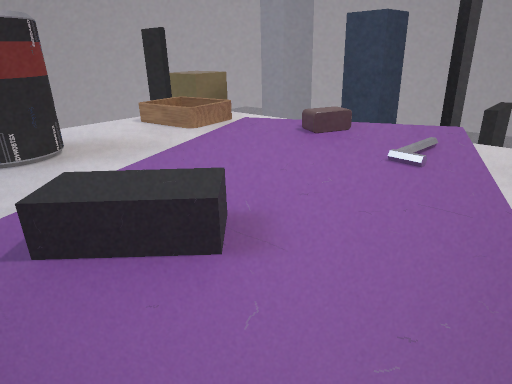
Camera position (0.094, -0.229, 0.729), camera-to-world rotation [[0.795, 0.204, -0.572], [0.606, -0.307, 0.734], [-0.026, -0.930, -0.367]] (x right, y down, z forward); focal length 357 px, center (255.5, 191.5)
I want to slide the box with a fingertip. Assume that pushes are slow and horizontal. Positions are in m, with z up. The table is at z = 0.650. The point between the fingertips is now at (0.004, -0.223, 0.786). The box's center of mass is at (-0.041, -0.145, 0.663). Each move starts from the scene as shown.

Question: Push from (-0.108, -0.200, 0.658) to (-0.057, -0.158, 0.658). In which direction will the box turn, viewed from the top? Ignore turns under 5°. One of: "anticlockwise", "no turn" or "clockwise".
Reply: no turn

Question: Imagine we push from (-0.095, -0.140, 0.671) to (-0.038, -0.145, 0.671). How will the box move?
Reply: It slides, and turns counterclockwise by about 25° (seen from above).

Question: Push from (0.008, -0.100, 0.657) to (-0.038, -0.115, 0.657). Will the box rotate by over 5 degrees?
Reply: Yes

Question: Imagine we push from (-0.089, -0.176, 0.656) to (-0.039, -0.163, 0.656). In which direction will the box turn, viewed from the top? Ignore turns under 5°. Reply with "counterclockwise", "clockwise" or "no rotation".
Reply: counterclockwise

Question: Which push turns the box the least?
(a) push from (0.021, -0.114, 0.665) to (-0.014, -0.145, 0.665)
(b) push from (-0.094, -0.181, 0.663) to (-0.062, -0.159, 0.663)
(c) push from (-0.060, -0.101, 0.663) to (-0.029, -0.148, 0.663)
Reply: (b)
